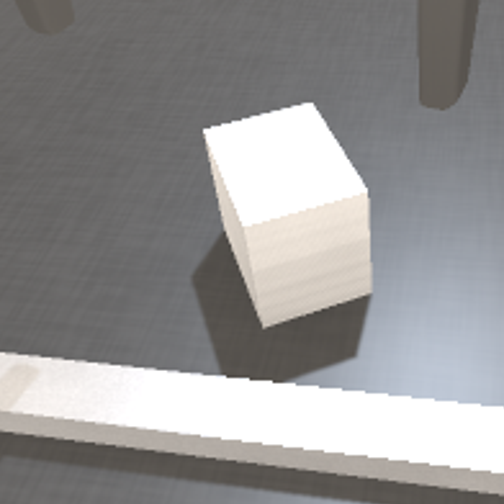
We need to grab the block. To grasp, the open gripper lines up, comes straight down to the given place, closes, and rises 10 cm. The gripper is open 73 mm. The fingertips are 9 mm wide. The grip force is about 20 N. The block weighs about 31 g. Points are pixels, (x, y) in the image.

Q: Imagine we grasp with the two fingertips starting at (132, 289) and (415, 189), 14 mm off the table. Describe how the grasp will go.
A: It's held firmly, and lifts cleanly.
